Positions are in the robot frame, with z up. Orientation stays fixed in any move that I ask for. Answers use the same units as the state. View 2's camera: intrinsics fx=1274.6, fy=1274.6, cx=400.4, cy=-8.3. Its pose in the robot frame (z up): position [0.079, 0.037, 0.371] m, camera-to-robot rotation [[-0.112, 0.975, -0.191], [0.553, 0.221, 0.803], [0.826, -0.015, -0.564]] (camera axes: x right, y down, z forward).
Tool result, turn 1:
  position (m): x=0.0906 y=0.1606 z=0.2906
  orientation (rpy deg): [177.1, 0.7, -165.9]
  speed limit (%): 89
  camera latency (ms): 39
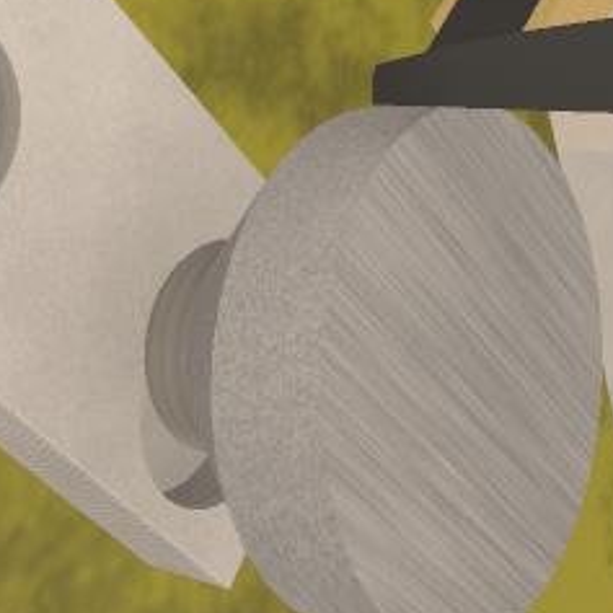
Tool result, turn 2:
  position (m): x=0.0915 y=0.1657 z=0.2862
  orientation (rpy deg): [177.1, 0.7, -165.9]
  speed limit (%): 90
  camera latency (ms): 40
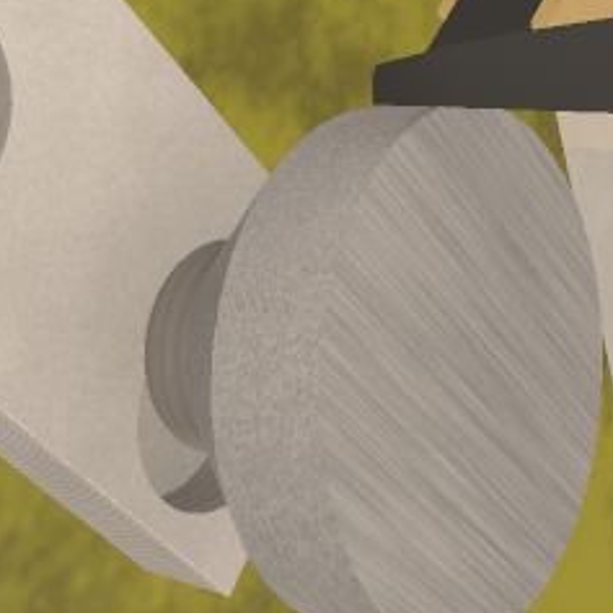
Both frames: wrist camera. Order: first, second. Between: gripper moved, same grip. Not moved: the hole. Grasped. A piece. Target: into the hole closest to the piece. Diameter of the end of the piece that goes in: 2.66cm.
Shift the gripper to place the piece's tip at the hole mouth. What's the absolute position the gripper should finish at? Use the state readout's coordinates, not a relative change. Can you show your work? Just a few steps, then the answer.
Now at x=0.0915 y=0.1657 z=0.2862
Move by x=0.0077 y=0.0021 z=-0.0005
x: 0.0915 + 0.0077 = 0.0992
y: 0.1657 + 0.0021 = 0.1678
z: 0.2862 - 0.0005 = 0.2857
Answer: x=0.0992 y=0.1678 z=0.2857
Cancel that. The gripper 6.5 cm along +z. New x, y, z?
x=0.0915 y=0.1657 z=0.3512
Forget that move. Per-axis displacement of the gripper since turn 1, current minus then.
x=0.0009 y=0.0051 z=-0.0044
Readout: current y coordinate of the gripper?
0.1657
